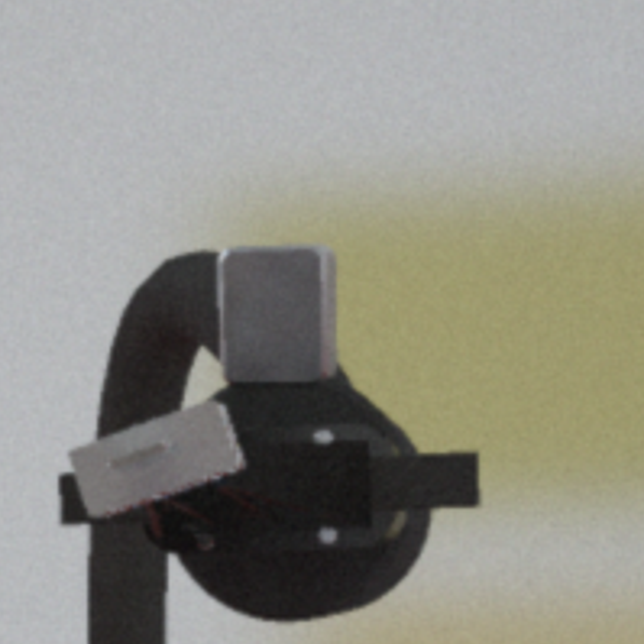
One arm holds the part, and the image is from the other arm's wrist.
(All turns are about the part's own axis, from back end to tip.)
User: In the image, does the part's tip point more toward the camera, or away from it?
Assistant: Toward
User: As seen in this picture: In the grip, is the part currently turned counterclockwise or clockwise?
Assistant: Counterclockwise
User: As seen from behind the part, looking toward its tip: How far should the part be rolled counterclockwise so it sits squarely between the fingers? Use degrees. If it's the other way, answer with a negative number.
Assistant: 16
